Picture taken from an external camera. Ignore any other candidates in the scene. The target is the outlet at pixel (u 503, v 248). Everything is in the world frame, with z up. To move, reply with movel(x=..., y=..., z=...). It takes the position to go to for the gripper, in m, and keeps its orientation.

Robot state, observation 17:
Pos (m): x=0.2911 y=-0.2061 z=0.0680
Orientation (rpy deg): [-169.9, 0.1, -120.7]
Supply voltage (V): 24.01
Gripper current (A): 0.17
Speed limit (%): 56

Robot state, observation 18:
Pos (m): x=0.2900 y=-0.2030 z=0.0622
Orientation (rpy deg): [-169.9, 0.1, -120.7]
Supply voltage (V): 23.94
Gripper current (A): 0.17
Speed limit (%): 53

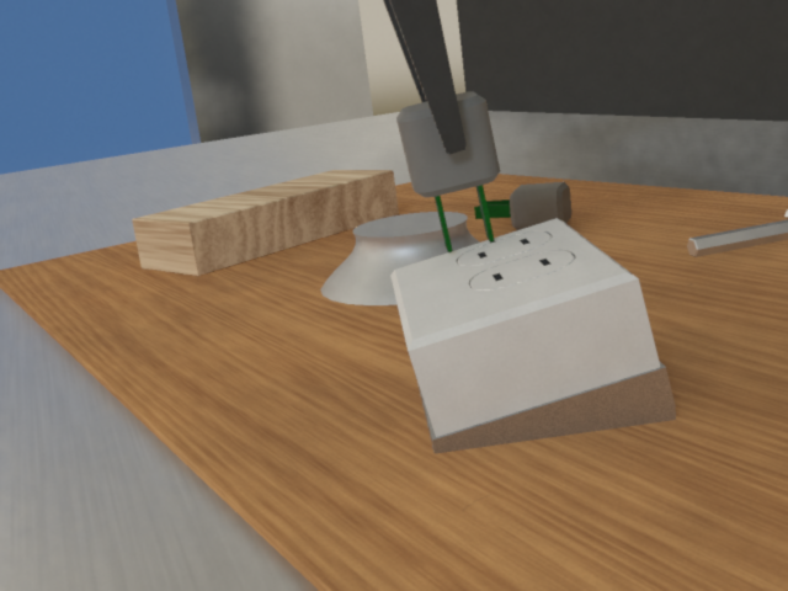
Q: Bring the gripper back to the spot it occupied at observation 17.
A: movel(x=0.2911, y=-0.2061, z=0.0680)
